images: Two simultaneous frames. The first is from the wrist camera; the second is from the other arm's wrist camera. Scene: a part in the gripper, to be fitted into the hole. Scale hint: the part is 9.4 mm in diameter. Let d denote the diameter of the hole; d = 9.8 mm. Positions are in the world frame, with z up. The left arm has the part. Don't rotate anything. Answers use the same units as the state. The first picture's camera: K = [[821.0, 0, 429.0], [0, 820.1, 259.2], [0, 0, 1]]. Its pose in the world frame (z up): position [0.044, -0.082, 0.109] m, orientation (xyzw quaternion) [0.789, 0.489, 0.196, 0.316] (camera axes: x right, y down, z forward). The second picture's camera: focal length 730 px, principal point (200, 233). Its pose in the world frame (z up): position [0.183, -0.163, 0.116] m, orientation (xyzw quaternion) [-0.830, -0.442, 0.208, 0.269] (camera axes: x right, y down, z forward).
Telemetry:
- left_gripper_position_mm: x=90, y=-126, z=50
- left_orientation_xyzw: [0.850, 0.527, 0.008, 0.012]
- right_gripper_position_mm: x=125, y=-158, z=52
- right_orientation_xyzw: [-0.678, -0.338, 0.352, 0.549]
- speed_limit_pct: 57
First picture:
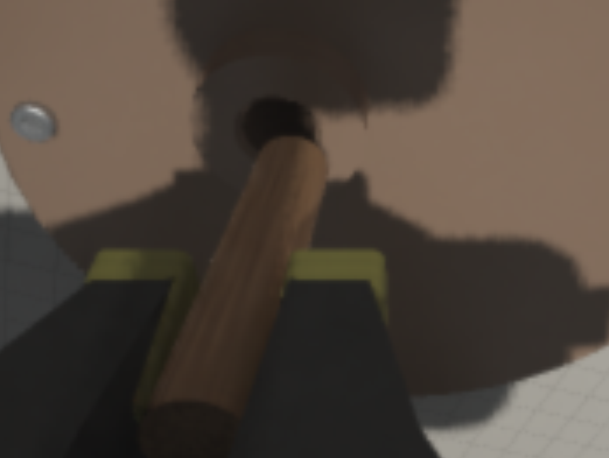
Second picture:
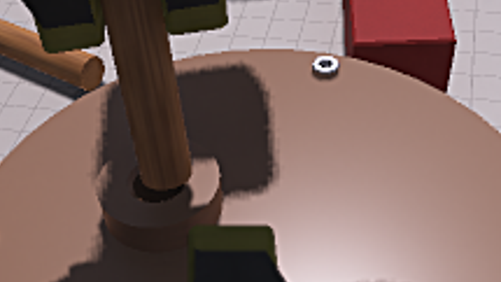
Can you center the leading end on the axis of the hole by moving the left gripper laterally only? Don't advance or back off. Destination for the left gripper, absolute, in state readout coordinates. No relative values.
x=87, y=-127, z=50
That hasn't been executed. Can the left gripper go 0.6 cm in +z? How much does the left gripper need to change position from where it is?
x=0, y=0, z=6
